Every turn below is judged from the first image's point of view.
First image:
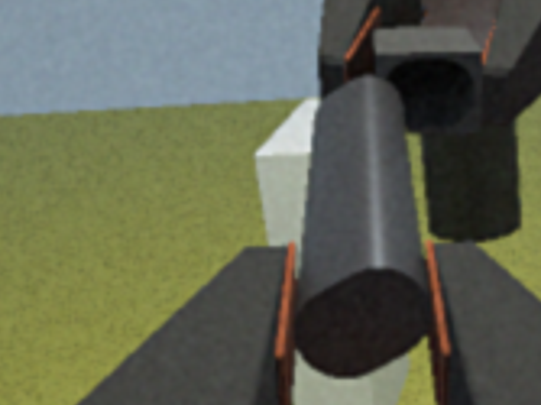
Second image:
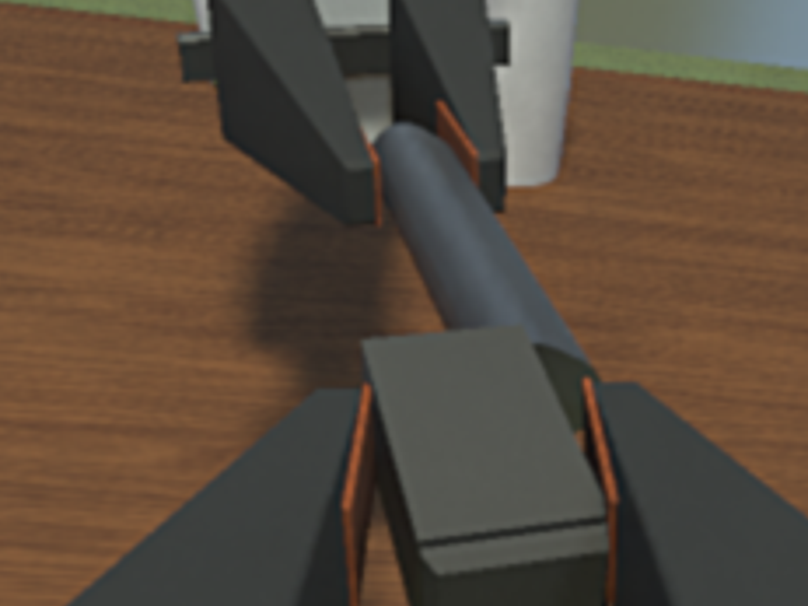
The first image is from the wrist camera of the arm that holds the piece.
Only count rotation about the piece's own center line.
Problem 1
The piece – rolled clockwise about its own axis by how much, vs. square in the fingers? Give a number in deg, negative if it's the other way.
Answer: -31
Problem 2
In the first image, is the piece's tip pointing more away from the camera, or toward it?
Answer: away
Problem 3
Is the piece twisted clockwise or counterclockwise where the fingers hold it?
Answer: counterclockwise
